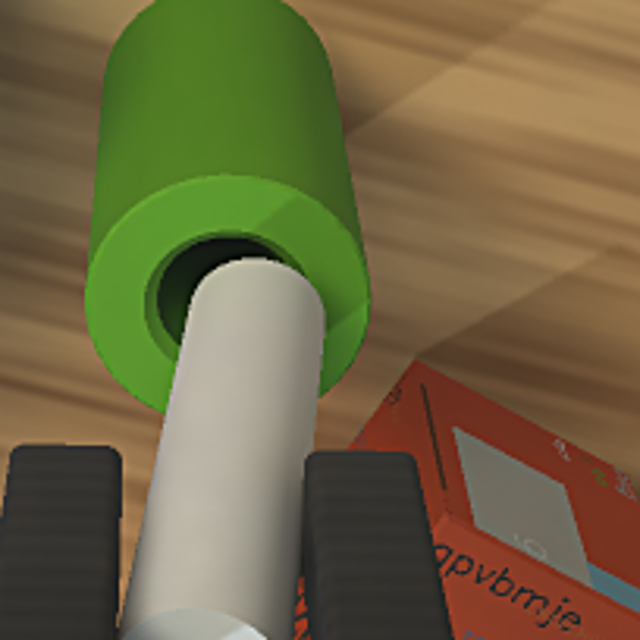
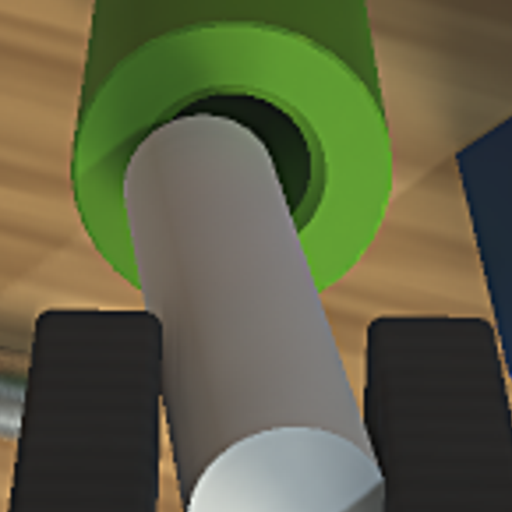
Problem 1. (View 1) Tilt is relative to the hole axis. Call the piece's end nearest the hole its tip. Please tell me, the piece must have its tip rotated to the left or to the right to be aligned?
To the left.
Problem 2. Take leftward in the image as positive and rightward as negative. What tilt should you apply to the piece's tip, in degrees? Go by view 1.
6.7°
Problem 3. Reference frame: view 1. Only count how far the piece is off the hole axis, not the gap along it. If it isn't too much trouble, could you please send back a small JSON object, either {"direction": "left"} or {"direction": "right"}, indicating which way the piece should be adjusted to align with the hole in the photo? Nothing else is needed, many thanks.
{"direction": "left"}
